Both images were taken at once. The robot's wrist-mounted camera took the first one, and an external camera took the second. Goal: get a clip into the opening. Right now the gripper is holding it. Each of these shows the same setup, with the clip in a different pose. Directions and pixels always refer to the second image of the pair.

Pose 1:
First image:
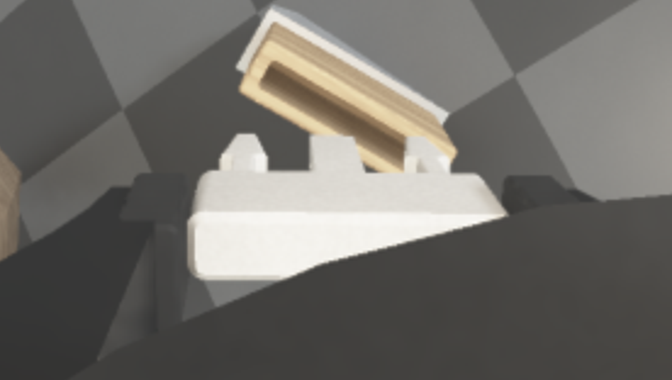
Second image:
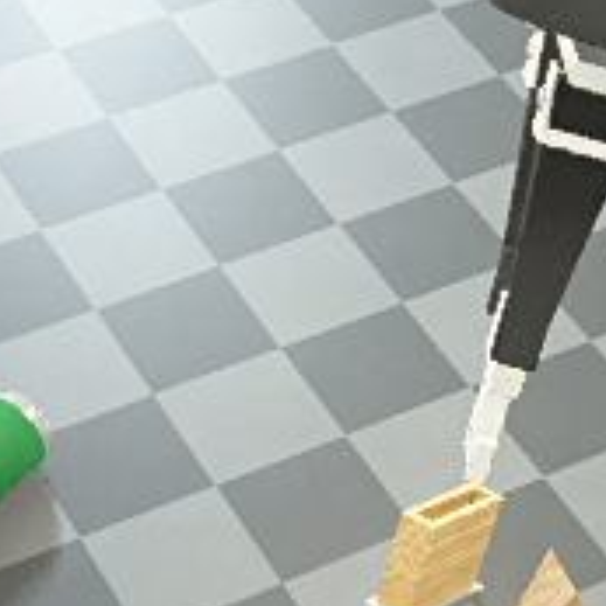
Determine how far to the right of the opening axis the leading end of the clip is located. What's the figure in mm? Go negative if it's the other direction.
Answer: 1.7

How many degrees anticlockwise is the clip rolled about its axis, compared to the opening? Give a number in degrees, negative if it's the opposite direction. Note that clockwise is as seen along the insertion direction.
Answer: 29

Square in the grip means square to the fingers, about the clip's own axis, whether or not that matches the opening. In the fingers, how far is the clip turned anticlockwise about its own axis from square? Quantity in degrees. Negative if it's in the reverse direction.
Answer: 0

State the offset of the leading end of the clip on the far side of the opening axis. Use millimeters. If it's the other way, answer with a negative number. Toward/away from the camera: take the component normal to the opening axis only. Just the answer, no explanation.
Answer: -3.3

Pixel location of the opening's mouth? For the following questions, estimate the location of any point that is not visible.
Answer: [454, 504]

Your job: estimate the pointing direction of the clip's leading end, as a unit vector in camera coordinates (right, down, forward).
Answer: [-0.27, 0.92, 0.28]

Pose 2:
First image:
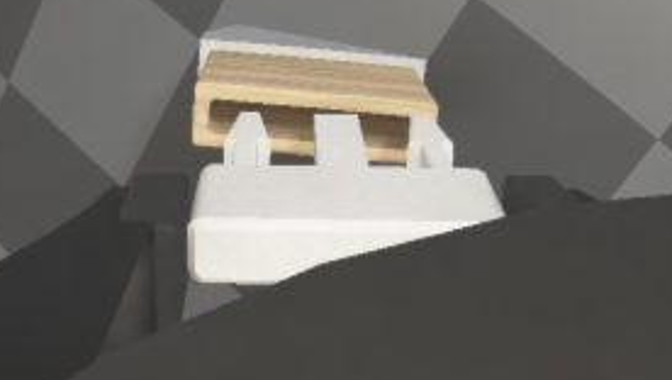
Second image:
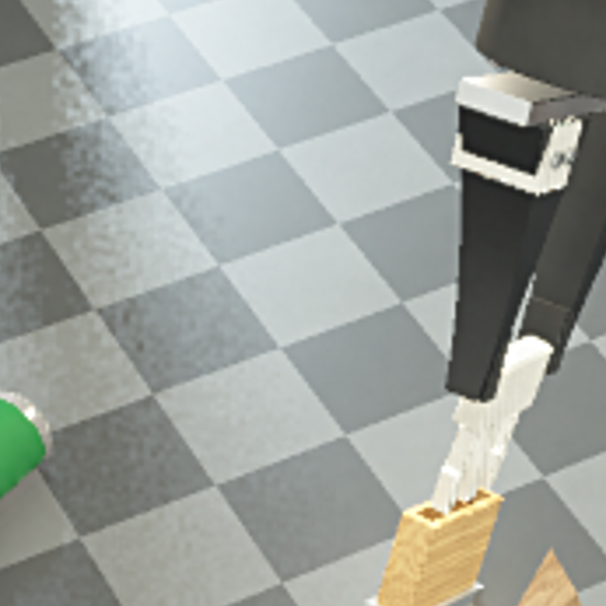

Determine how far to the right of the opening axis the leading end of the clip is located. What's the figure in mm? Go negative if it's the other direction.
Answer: 1.2

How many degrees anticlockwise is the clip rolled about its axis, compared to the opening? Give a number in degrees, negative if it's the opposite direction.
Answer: 4

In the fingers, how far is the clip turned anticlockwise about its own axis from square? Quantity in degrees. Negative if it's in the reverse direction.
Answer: 0

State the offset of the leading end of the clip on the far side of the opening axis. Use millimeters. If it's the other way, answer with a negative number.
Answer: 2.8

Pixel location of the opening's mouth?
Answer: [454, 504]

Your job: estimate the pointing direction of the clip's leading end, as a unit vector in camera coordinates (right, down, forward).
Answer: [-0.32, 0.89, 0.33]

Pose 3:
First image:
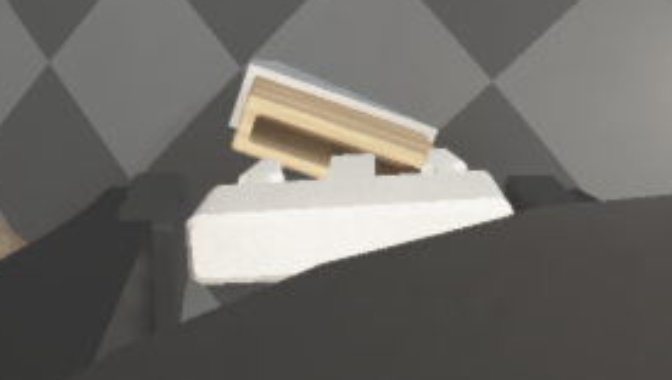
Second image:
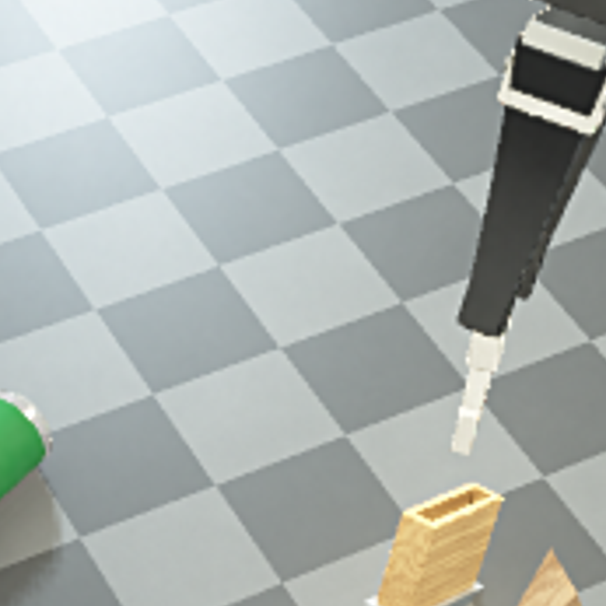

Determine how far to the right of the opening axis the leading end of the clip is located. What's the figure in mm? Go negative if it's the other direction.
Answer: -2.7

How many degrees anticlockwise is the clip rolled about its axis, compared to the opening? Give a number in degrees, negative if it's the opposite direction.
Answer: 24

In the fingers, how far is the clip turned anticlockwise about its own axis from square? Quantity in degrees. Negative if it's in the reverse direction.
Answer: 5

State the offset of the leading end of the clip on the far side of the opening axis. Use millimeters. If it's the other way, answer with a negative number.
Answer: 1.2

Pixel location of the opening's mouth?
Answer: [454, 504]

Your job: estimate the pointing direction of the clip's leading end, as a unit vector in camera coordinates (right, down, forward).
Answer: [-0.21, 0.90, 0.38]

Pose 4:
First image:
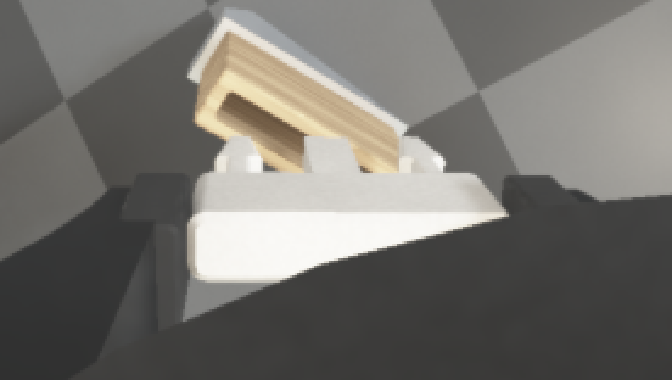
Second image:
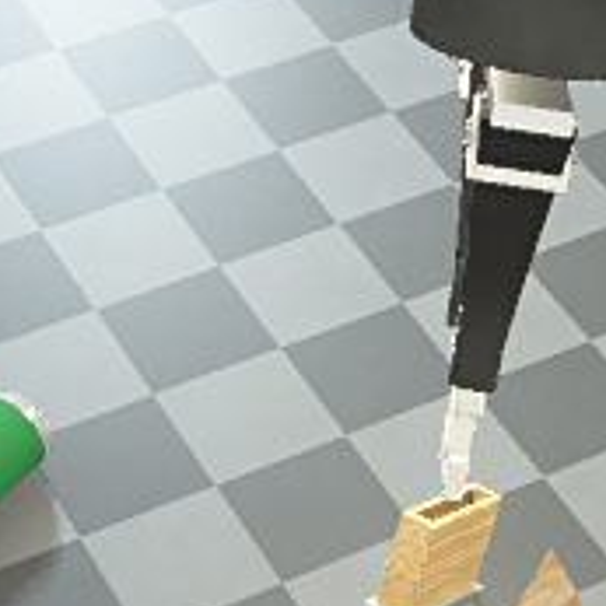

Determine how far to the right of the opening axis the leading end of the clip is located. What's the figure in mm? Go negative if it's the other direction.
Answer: -3.0

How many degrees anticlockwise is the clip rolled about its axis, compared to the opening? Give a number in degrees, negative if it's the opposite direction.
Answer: 31

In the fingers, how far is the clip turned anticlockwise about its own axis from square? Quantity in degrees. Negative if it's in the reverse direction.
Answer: 0

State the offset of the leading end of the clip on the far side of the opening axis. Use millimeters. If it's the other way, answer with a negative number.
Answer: 1.5

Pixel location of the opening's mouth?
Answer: [454, 504]

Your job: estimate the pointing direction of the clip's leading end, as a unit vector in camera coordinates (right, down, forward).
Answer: [-0.16, 0.93, 0.33]
